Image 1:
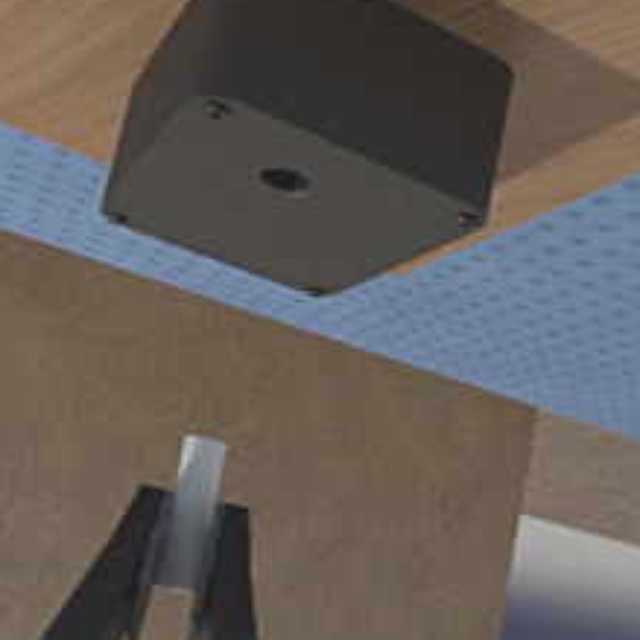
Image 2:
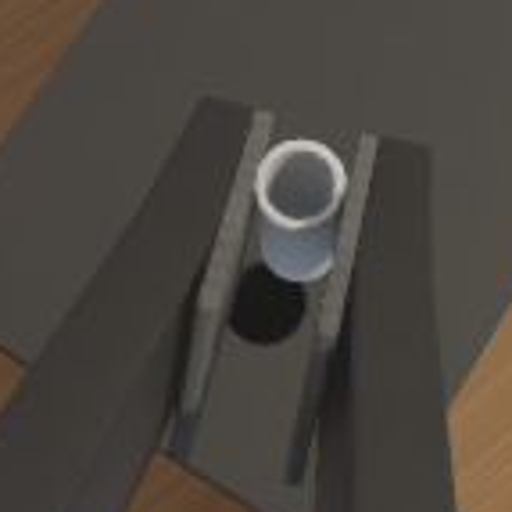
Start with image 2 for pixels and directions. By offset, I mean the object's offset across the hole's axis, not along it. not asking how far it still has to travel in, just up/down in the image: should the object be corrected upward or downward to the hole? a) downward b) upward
b

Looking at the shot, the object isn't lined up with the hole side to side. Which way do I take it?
Left

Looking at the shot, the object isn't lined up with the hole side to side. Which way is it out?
Right
